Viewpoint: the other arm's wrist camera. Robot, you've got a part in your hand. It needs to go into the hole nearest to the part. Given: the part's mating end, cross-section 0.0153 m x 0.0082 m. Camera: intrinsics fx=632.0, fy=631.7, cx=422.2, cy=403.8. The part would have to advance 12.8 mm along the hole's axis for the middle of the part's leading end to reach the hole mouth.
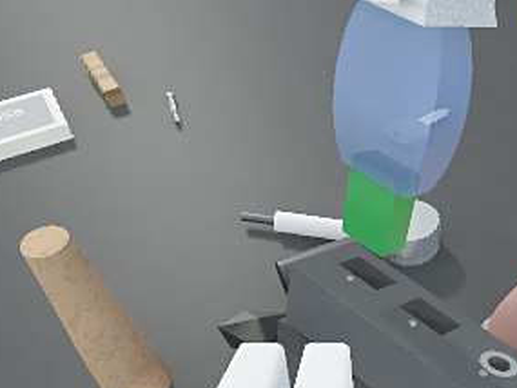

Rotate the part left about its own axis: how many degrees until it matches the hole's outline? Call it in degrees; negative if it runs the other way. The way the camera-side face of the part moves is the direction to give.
0

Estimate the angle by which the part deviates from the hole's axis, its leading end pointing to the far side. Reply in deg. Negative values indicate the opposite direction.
0

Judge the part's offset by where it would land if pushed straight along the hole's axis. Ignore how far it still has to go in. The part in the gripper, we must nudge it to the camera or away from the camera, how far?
Away from the camera, 5.6 mm.

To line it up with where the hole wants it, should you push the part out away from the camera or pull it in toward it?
Push out

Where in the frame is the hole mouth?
(367, 272)

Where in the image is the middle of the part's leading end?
(372, 240)

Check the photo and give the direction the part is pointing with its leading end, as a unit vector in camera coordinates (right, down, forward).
[-0.22, 0.73, 0.65]

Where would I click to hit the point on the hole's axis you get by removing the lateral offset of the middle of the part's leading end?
(375, 231)

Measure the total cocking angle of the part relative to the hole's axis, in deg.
0 deg
